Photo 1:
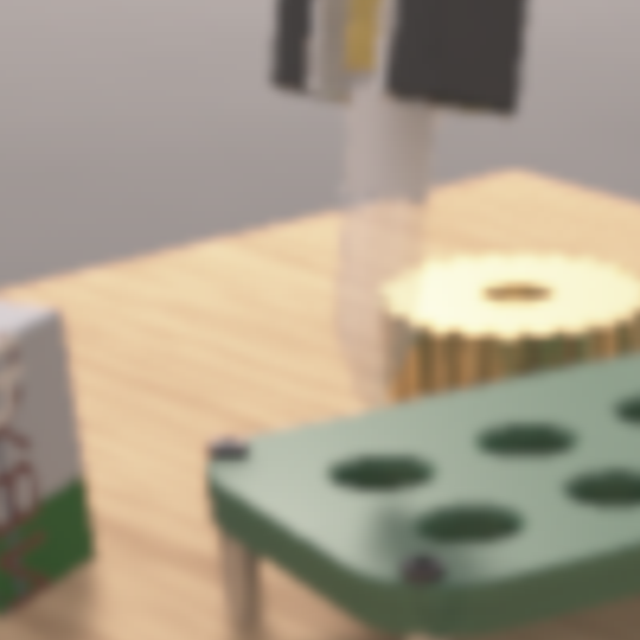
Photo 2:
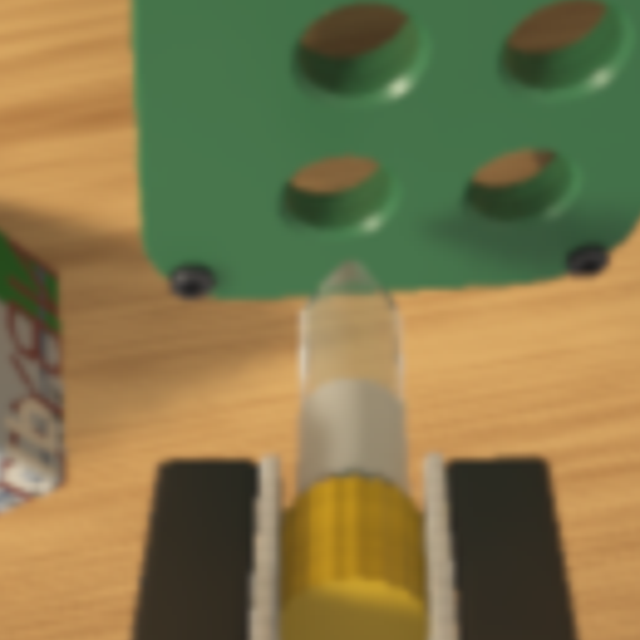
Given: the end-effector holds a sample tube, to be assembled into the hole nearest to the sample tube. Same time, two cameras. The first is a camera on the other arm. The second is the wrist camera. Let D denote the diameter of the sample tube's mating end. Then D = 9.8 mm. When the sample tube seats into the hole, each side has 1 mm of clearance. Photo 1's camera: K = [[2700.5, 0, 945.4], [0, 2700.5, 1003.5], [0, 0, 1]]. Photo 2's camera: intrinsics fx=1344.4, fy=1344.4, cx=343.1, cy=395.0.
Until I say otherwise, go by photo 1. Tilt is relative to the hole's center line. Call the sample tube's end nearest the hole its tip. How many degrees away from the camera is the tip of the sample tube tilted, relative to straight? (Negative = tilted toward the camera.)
-16°
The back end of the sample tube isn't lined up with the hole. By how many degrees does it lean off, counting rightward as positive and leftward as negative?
+10°
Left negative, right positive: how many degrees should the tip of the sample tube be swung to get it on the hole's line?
10°
